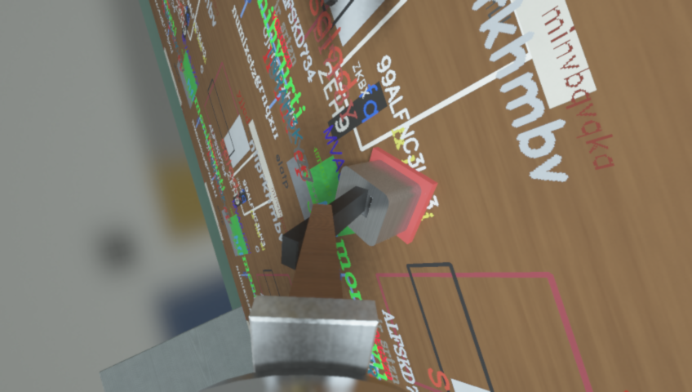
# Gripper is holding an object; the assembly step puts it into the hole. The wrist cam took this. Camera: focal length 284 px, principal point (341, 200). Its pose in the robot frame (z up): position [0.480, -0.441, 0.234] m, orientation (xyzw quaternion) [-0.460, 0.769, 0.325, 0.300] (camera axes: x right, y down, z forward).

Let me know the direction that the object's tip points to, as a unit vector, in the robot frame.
[0.24, 0.28, -0.93]
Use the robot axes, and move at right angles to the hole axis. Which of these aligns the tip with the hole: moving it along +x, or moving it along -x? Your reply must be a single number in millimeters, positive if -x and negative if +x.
5.0
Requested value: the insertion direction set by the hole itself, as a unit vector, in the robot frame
[0.00, 0.00, -1.00]
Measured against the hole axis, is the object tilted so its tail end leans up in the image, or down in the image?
Down
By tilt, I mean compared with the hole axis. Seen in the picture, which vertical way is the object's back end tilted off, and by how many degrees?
Down, 11°
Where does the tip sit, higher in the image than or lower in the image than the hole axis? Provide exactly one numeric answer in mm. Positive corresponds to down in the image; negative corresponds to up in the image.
-5.3
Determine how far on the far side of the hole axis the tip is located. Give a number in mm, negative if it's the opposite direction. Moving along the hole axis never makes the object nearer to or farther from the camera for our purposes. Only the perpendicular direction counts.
-1.7
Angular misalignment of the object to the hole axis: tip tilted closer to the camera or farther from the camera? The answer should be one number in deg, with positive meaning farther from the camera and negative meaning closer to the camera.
19
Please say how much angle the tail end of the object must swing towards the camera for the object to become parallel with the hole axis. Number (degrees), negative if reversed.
-19
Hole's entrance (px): (364, 204)
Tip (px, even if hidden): (360, 198)
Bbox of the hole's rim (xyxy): [357, 190, 372, 217]
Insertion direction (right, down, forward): [0.76, -0.22, 0.61]
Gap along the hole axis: 3.1 mm
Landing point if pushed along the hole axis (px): (363, 197)
